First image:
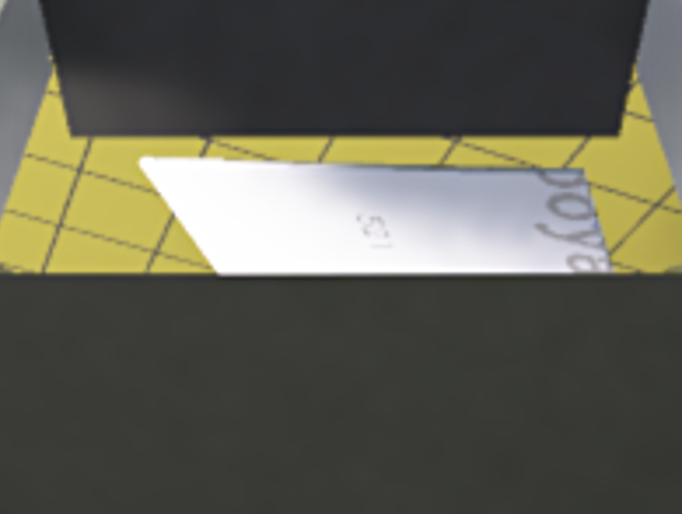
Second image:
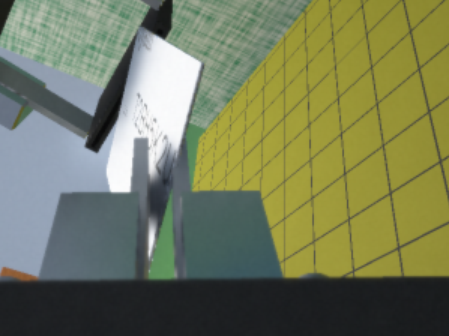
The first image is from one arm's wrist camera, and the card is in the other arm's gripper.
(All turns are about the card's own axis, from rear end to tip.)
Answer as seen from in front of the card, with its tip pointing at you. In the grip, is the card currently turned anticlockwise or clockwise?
Anticlockwise
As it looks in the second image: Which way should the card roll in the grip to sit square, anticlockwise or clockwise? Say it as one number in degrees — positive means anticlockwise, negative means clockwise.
15
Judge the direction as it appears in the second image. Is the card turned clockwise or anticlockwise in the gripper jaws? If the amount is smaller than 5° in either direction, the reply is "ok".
Clockwise
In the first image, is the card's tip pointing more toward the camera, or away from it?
Toward
